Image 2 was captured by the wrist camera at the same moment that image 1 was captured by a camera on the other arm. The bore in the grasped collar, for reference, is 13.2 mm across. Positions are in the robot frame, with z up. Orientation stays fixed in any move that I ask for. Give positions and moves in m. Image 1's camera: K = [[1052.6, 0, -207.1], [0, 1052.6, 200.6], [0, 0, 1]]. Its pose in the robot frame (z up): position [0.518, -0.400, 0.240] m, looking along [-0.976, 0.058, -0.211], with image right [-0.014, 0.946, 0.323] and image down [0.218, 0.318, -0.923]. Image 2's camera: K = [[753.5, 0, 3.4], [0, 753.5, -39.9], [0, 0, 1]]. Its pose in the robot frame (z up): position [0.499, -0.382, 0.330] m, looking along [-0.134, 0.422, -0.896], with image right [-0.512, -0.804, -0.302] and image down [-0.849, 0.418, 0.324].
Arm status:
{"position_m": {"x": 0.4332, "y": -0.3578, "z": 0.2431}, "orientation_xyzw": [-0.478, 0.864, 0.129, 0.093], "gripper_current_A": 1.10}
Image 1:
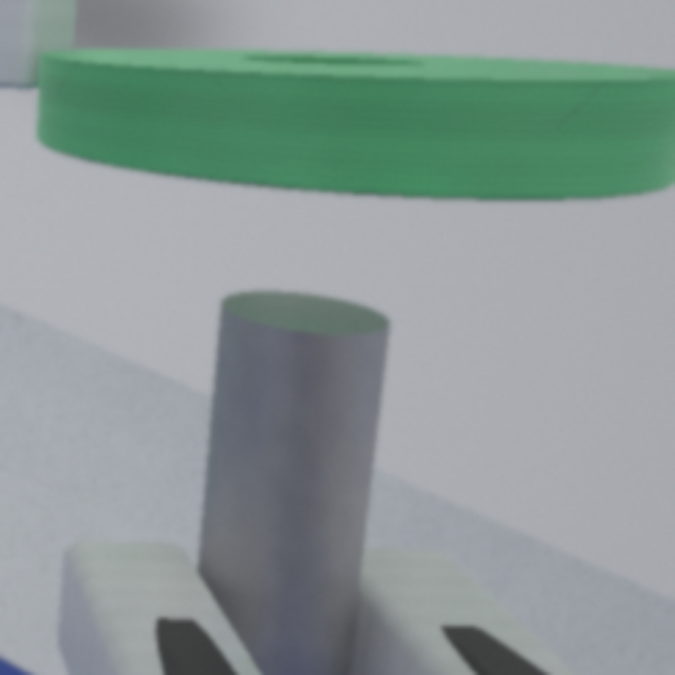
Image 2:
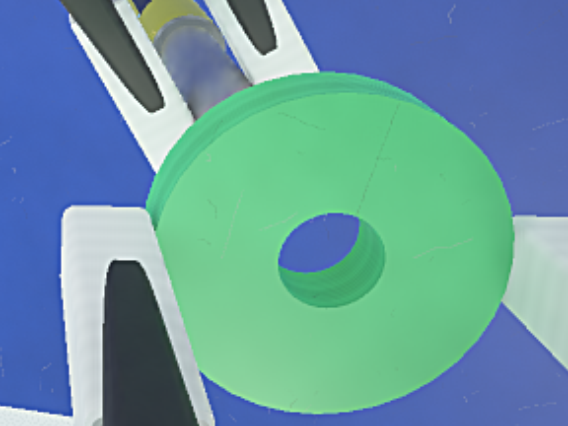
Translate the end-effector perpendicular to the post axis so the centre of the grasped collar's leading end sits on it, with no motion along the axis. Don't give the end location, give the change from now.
{"x": 0.0000, "y": 0.0000, "z": 0.0000}
